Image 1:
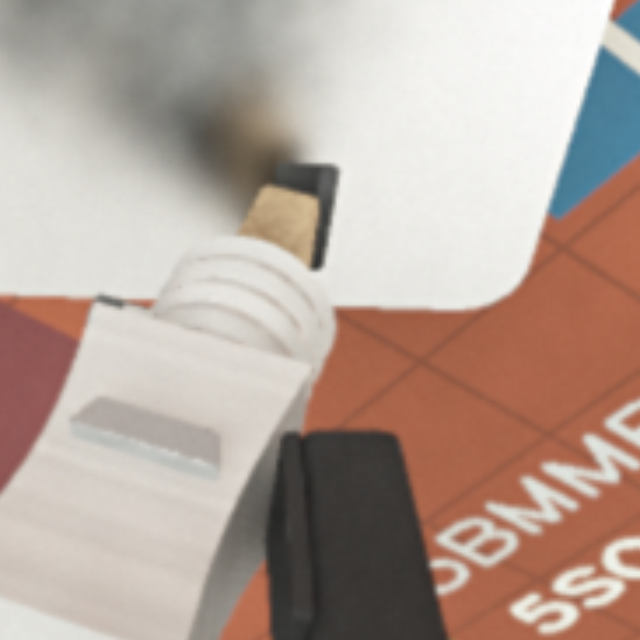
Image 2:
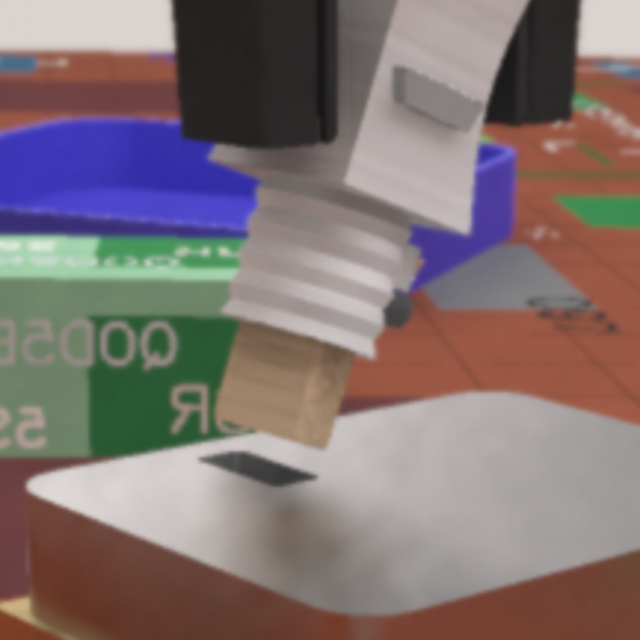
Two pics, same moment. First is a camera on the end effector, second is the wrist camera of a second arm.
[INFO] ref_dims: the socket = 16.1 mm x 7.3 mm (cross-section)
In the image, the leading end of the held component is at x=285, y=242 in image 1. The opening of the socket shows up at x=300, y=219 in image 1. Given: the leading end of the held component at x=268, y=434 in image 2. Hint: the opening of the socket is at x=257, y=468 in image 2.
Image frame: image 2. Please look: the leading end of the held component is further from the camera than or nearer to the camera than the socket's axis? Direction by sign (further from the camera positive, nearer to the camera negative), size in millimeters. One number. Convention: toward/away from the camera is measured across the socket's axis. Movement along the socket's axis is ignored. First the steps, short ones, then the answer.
Image 2: tip at x=268, y=434, socket at x=257, y=468
Image 1: tip at x=285, y=242, socket at x=300, y=219
Let g be the gap along the axis, d the offset away from image 2's camera, and s the offset to the right in image 2
s ≈ 1.4 mm
In image 2 it looks 4.2 mm out along the axis: 0.96 g + 0.27 d = 4.2
In image 1 it looks -2.0 mm across the axis (right is positive): -0.77 d - 0.64 s = -2.0
Solving: g = 4.0 mm, d = 1.4 mm
=> 1.4
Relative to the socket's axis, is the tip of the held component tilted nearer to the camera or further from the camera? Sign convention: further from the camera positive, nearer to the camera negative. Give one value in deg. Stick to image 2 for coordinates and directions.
-14
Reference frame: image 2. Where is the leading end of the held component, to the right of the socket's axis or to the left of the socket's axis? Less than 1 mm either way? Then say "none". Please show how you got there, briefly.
Tip at x=268, y=434, socket at x=257, y=468
Gap along the axis ≈ 3.9 mm
Pushed straight in, it lands at x=268, y=465
Its miss has a component of 11.2 px to the right
Scale that way ≈ 8.18 px/mm
Offset = 11.2 / 8.18 = 1.4 mm
=> right
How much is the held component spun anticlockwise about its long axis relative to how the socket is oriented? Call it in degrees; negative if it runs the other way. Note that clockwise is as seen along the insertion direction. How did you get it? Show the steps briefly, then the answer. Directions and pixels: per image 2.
Across its tip, its midline runs from x=249, y=428 to x=287, y=439
Matched to the socket, that would run from x=249, y=428 to x=287, y=439
So it's rolled about 0°
=> 0
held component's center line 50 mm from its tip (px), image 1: x=118, y=572
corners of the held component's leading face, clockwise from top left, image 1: x=264, y=184, x=320, y=198, x=305, y=296, x=253, y=282
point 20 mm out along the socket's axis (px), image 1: x=313, y=339
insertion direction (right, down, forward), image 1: [0.01, -0.73, 0.69]
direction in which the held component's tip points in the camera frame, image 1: [0.37, -0.67, 0.64]
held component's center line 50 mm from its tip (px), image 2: x=385, y=35
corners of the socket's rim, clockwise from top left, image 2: x=193, y=458, x=240, y=449, x=323, y=477, x=275, y=487
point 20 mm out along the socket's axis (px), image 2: x=258, y=306
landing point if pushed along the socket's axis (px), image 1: x=283, y=220
